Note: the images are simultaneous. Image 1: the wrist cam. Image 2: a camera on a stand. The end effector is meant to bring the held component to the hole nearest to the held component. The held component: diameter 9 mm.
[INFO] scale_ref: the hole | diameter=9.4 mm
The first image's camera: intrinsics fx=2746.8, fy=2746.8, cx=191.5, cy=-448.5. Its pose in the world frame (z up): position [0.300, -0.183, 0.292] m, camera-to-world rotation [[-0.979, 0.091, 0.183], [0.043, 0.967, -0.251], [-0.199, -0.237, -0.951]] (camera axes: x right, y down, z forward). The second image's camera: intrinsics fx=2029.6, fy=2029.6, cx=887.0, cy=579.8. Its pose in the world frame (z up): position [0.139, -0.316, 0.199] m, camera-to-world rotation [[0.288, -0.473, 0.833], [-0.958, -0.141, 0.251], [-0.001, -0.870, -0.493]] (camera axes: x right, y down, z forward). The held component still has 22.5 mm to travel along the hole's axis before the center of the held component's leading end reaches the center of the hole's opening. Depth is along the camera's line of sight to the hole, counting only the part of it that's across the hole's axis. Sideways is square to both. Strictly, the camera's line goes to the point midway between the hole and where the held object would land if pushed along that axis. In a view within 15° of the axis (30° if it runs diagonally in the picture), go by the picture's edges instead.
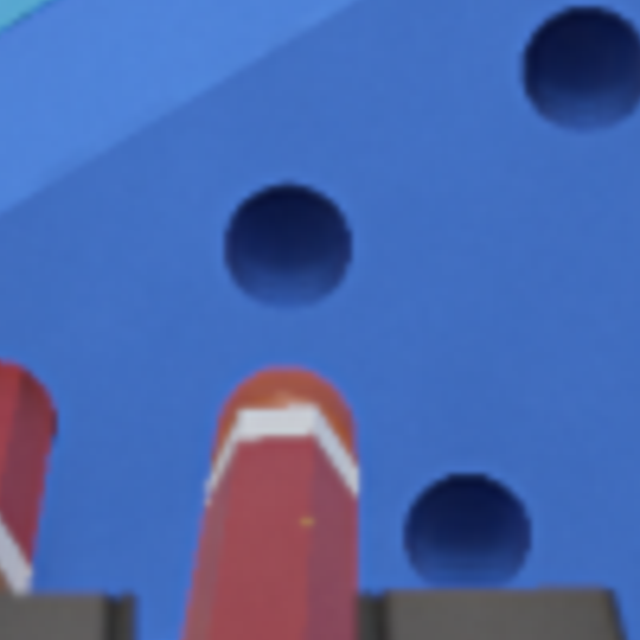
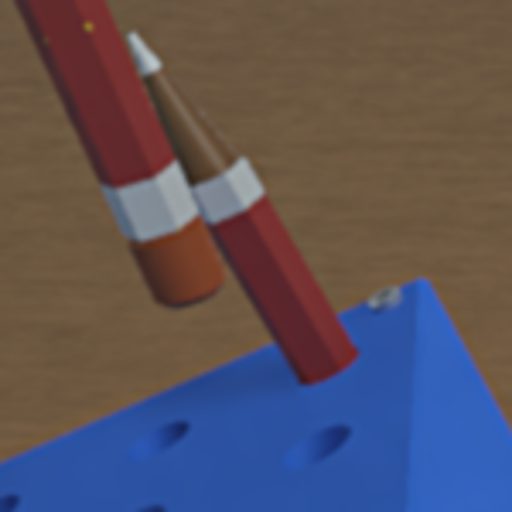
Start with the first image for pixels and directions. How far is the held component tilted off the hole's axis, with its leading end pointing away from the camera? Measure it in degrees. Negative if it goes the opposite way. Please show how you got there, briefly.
If it were straight, the held component would be seen about 22° from end-on
It's seen about 14° from end-on
Its tail end leans 22 - 14 = 8° closer to the camera, so its leading end points farther from the camera
Answer: 8
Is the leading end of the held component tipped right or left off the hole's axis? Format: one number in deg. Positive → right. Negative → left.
2
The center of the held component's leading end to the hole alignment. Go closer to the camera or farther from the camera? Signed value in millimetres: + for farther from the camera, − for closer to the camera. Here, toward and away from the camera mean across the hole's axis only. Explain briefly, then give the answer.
The first image: leading end at (286, 434), hole at (287, 246)
The second image: leading end at (193, 294), hole at (316, 447)
Let g be the gap along the axis, d the offset away from the first image's camera, and s the offset to the right in the first image
s ≈ -0.9 mm
In the first image it looks 11.6 mm out along the axis: 0.32 g + 0.95 d + 0.01 s = 11.6
In the second image it looks 22.4 mm out along the axis: 0.94 g + 0.24 d - 0.25 s = 22.4
Solving: g = 22.4 mm, d = 4.7 mm
Answer: -4.7
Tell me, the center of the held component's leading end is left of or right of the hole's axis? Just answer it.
Left
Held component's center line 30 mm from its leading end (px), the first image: (274, 579)
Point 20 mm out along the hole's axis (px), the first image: (294, 347)
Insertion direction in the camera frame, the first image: [0.01, -0.07, 1.00]
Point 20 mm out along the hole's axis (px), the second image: (231, 308)
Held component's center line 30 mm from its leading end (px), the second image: (83, 53)
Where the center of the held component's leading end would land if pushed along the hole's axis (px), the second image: (290, 448)
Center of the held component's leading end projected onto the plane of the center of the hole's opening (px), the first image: (279, 312)
